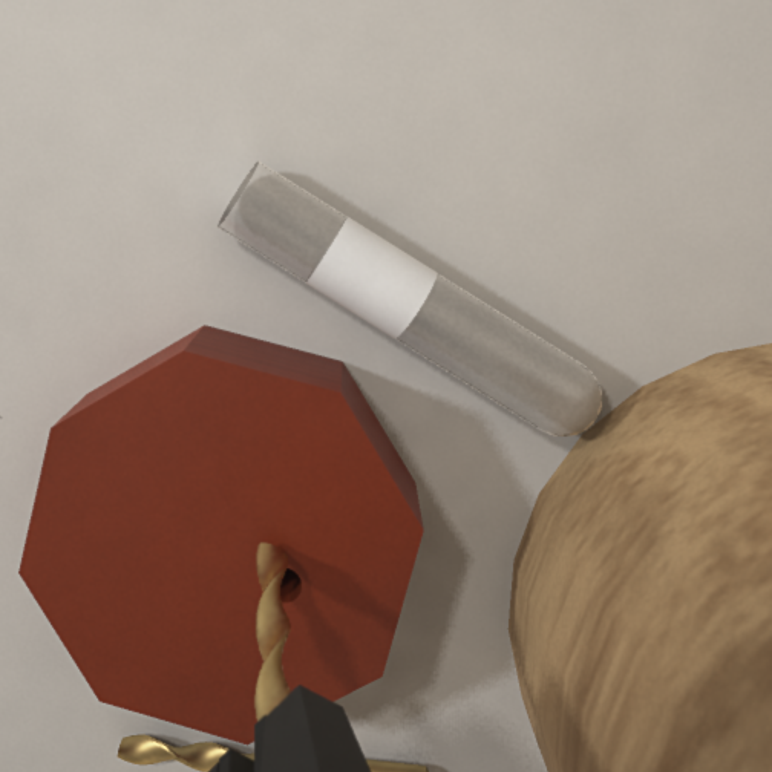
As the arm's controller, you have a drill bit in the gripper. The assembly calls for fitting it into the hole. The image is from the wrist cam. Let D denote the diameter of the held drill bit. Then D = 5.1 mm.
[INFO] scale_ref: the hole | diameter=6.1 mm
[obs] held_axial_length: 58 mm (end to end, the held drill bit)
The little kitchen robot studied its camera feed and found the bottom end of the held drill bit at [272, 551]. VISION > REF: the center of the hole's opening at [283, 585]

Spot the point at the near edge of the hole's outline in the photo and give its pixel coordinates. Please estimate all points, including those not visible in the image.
[286, 567]
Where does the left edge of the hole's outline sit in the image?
[264, 581]
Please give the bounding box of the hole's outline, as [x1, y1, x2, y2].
[264, 567, 301, 603]
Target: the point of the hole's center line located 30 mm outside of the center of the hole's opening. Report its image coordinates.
[265, 691]
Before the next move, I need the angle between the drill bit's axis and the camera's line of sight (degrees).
43
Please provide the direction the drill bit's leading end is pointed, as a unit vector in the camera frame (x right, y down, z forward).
[0.00, -0.43, 0.90]
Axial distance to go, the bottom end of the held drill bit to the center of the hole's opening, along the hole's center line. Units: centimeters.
0.18 cm
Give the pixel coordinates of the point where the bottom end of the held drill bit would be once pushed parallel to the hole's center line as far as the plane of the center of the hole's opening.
[273, 546]
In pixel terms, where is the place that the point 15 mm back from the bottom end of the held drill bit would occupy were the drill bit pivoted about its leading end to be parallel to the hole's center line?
[263, 595]
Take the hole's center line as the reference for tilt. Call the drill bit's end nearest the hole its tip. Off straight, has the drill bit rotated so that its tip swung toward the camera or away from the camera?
Toward the camera
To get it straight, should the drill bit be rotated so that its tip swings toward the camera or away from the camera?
Away from the camera
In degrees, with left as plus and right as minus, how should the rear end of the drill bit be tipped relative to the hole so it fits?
+8°
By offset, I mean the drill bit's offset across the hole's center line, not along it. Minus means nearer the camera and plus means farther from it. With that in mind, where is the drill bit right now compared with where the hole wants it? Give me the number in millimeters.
-6.1 mm
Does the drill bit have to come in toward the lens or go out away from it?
out
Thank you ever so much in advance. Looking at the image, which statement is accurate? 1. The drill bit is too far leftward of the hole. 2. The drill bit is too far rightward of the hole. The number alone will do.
1
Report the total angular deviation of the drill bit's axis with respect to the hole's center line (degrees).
19
